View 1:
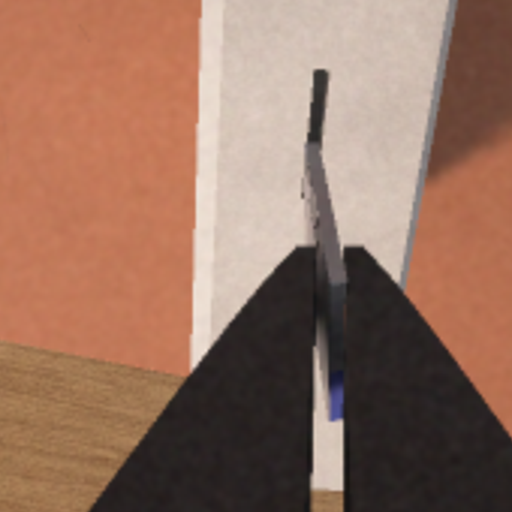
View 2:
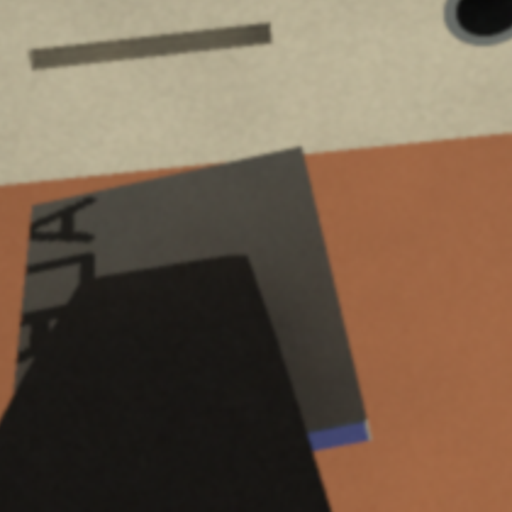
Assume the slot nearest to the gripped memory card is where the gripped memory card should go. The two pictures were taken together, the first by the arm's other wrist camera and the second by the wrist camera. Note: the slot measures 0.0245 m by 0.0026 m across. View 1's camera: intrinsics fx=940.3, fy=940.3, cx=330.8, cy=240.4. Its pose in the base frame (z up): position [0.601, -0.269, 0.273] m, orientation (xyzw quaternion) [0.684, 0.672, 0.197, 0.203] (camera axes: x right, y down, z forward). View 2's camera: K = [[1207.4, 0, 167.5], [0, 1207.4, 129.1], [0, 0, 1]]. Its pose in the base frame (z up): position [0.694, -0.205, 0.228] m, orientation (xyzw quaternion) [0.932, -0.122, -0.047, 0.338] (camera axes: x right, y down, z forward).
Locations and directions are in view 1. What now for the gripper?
Swing the gripped memory card's back end 7° left and 4° toward the camera, pivoting on its leading end. Twist it 5° clockwise, as seen from its back end. Move the gripped memory card 2.0 mm toward the camera. Then guide it straight in.
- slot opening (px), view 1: (315, 137)
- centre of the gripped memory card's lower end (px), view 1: (311, 210)
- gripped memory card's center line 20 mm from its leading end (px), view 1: (326, 294)
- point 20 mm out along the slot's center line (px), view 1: (312, 196)
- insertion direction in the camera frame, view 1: [0.00, -0.54, 0.84]
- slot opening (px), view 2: (149, 46)
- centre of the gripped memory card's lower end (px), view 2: (168, 184)
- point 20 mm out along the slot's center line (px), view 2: (145, 181)
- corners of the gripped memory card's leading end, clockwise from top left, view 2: (31, 204), (301, 144), (305, 164), (38, 222)
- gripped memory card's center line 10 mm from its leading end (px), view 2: (172, 255)
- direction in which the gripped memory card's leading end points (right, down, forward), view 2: [-0.04, -0.53, 0.85]
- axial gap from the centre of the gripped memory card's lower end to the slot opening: 20.7 mm
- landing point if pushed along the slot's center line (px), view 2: (169, 44)
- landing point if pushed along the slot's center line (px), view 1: (314, 147)

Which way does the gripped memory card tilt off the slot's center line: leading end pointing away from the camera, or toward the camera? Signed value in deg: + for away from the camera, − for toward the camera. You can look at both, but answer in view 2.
8

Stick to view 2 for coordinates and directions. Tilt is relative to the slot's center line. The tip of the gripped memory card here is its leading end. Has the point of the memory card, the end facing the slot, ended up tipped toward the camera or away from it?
Away from it
